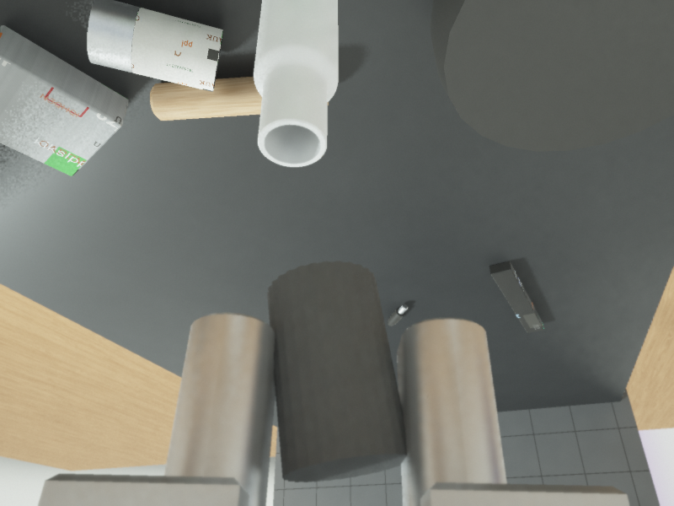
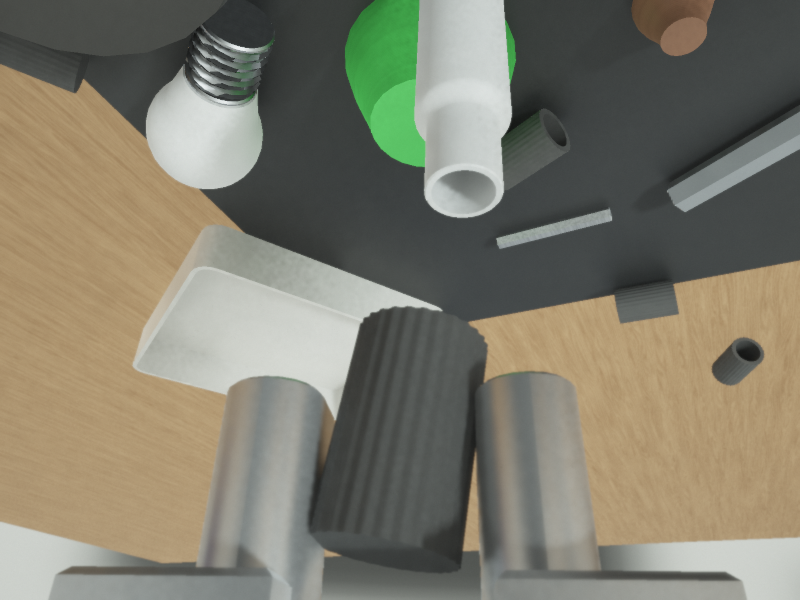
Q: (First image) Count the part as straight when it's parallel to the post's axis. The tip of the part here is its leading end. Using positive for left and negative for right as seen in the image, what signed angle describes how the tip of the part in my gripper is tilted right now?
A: 8°

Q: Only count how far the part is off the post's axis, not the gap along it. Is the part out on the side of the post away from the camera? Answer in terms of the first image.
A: Yes

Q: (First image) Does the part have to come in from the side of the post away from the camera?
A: Yes

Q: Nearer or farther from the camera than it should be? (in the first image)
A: farther

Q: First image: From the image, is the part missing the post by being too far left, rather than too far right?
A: No

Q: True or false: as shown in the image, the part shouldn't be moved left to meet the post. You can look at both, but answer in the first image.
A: False
